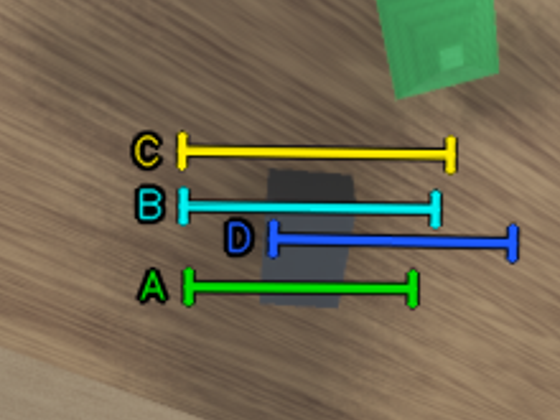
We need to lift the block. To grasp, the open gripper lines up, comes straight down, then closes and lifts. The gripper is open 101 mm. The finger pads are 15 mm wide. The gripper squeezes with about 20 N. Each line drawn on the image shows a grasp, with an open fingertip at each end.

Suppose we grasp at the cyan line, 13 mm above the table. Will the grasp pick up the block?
Yes
